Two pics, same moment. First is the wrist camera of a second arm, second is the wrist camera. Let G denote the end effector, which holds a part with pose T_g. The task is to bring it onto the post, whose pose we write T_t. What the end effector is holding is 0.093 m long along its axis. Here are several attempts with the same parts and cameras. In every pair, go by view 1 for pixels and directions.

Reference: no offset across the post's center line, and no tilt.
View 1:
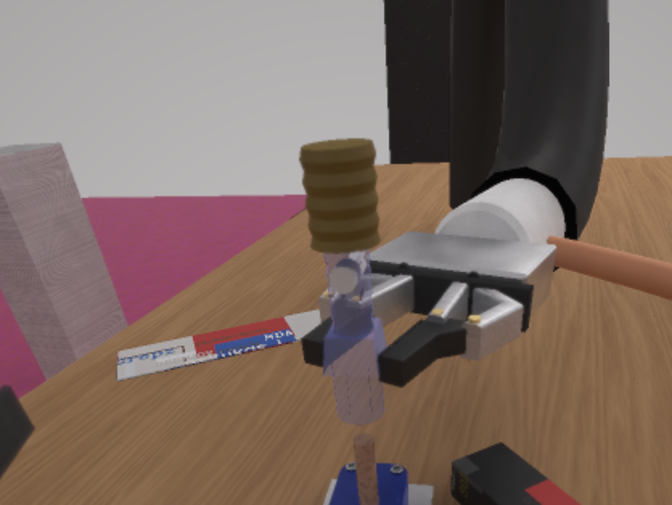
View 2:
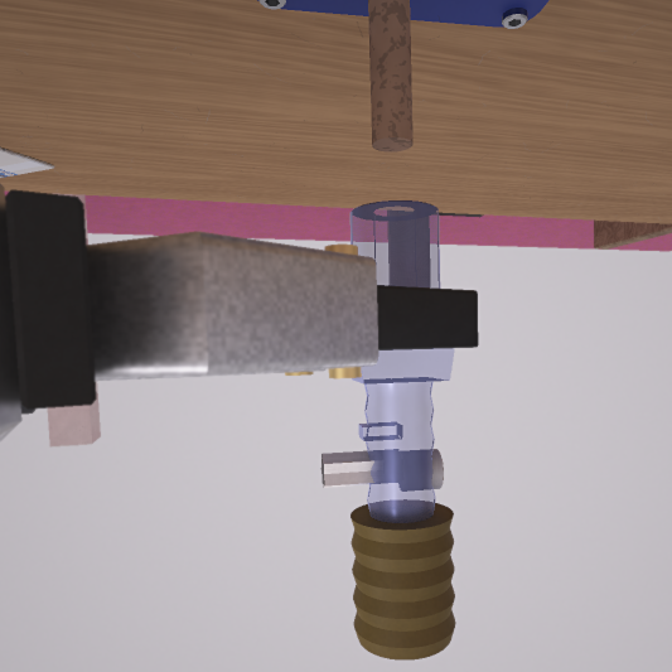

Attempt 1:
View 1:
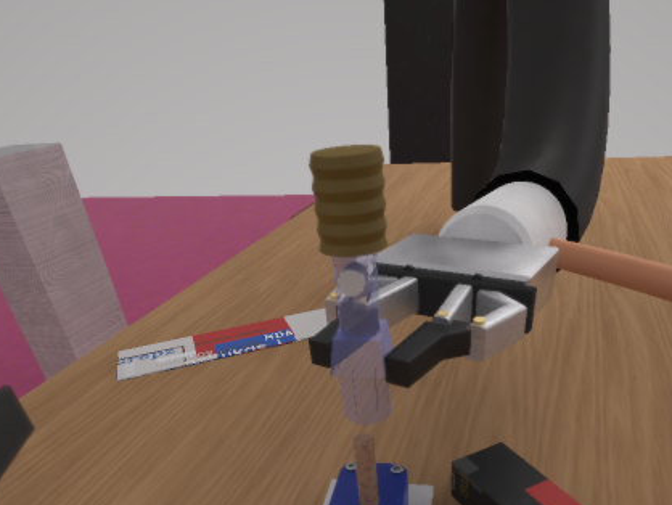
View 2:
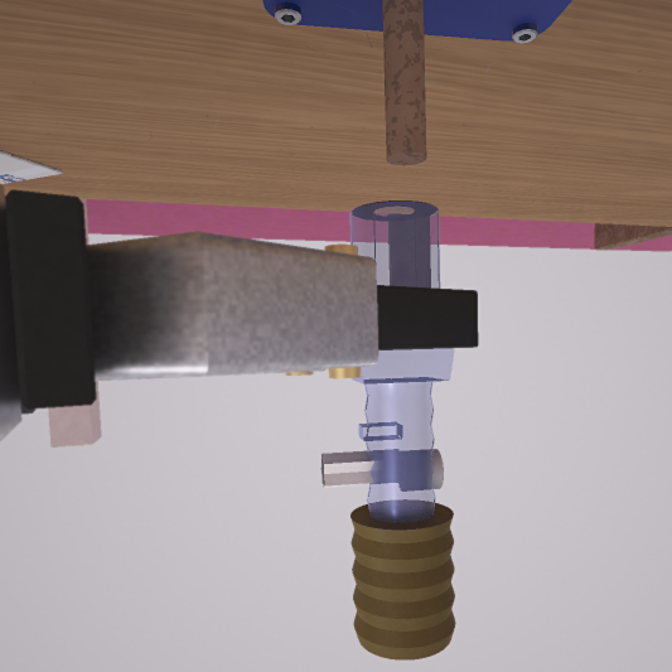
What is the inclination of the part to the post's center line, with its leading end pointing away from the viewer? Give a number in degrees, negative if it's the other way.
0
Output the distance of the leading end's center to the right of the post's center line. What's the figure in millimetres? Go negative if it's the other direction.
2
